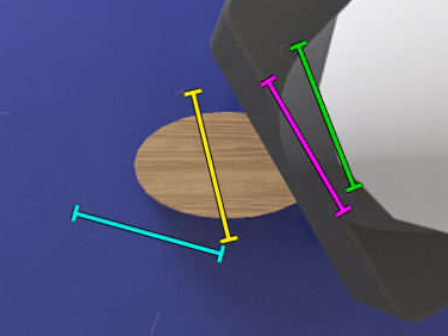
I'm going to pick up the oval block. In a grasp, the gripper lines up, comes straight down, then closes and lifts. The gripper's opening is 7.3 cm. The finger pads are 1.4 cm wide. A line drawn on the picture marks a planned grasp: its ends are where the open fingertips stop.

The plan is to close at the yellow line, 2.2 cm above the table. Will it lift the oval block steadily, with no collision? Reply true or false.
true
